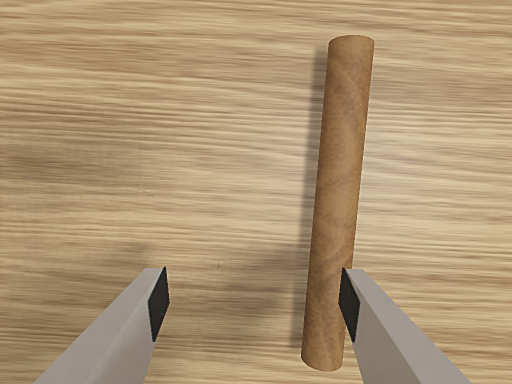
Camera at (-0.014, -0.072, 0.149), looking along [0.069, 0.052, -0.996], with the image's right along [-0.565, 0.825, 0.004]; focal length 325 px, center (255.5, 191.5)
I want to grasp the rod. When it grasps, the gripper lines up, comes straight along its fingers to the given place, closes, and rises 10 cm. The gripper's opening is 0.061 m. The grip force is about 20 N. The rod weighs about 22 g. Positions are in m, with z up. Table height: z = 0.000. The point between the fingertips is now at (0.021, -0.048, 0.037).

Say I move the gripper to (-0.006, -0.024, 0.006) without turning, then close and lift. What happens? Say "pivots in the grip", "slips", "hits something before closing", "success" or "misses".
success

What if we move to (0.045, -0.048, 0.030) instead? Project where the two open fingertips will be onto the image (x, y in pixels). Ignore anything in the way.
(139, 327) and (299, 327)

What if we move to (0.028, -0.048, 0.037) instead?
(157, 300) and (328, 301)

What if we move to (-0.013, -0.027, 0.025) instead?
(269, 231) and (425, 231)

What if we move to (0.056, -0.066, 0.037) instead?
(72, 334) and (242, 335)
